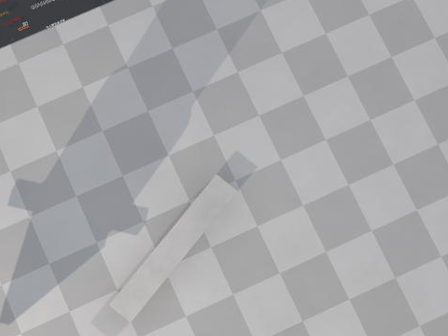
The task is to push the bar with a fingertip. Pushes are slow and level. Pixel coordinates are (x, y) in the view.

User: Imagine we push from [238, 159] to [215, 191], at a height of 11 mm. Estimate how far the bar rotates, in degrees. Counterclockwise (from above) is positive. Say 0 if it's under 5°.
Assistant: 0
